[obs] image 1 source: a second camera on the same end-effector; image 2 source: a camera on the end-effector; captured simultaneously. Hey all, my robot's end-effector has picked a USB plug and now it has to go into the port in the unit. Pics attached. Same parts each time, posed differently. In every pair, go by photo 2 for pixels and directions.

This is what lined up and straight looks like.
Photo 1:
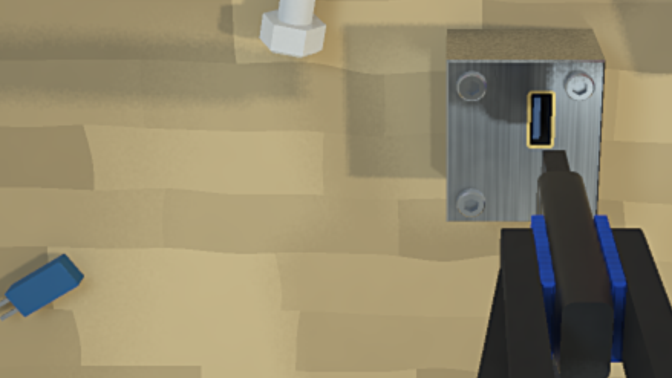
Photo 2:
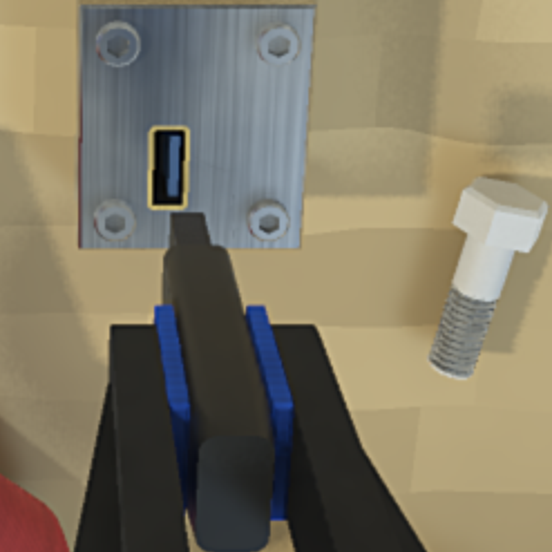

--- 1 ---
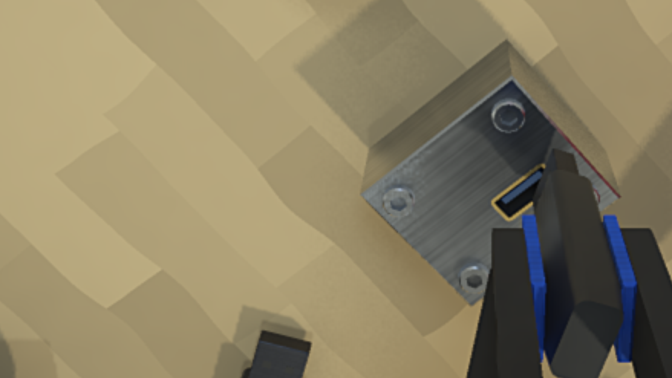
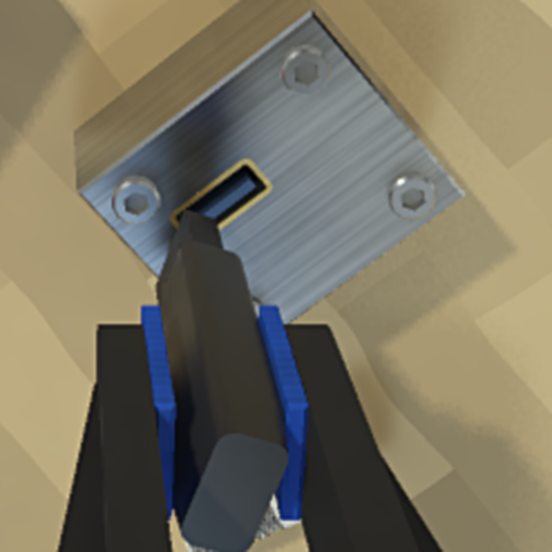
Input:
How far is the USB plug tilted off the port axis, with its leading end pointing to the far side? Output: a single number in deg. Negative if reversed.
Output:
0
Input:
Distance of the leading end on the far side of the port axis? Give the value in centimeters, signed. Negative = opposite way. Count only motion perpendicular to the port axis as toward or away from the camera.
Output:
0.40
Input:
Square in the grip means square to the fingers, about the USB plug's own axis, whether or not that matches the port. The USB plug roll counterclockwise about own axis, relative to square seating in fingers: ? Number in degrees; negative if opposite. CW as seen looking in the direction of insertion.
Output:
-18
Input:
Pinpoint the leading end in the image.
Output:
[185, 253]
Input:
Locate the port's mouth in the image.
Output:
[220, 202]
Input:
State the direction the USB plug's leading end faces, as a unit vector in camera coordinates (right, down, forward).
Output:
[0.00, -0.33, 0.94]
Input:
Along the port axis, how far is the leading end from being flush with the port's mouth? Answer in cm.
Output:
0.41 cm

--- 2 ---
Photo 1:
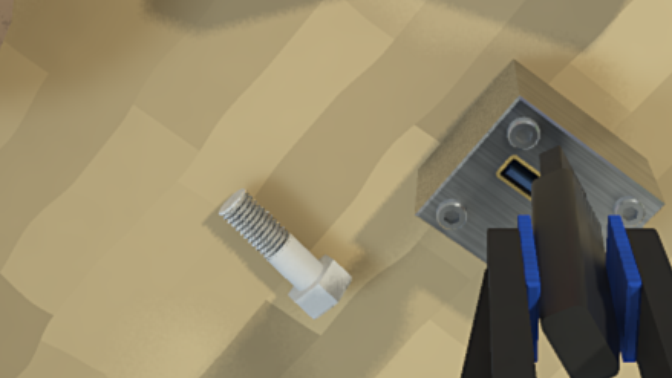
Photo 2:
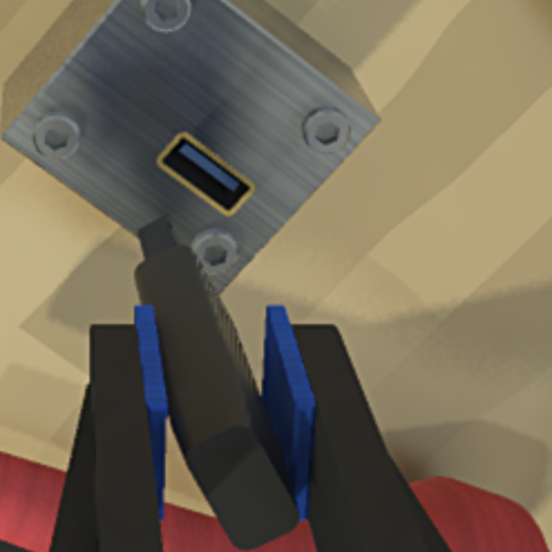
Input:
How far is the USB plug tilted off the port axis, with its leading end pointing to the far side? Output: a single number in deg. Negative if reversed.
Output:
1
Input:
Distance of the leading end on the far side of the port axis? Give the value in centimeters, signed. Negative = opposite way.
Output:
0.59
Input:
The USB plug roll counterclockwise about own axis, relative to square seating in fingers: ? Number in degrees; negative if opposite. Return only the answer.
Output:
28
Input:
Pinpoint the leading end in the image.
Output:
[171, 258]
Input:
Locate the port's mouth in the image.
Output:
[206, 174]
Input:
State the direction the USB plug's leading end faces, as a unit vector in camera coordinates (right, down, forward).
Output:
[-0.05, -0.30, 0.95]
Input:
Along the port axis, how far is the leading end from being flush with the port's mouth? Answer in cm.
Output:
1.07 cm
